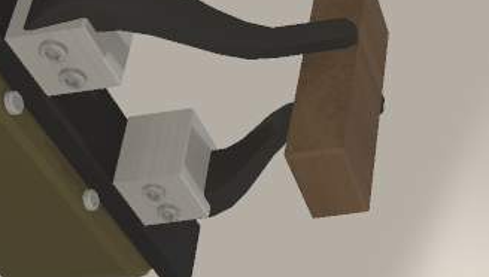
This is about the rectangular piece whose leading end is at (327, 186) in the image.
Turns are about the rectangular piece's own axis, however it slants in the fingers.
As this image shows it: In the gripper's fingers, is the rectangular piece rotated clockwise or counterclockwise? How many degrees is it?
0°
